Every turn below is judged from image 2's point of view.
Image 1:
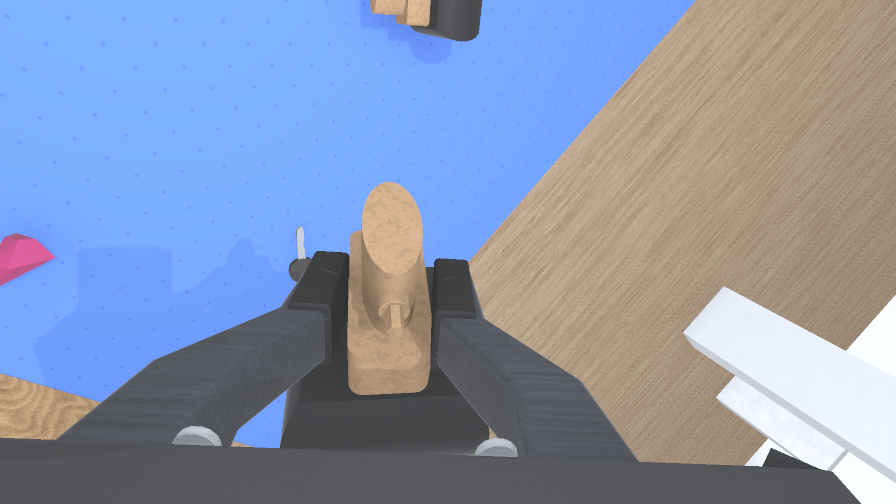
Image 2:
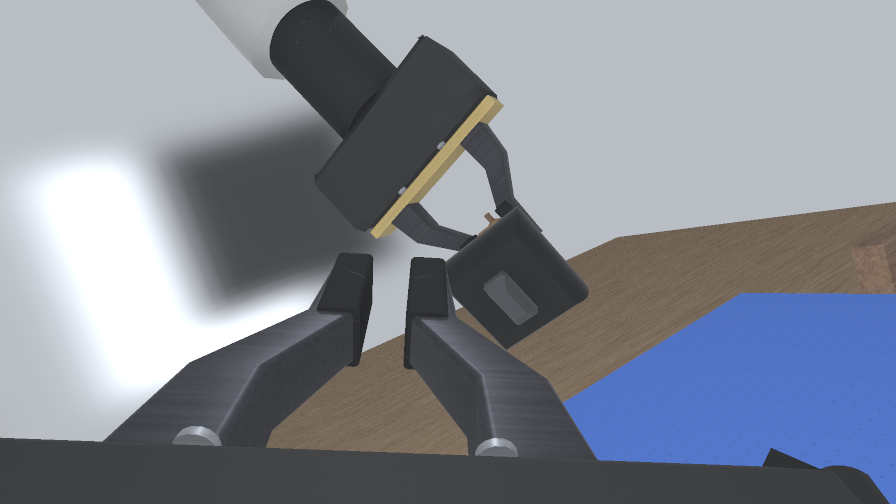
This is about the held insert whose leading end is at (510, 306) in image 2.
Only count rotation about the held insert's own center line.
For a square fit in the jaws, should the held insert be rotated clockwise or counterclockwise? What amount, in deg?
Counterclockwise, 7 degrees
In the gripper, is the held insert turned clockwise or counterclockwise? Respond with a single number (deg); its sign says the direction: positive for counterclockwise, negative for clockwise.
-7
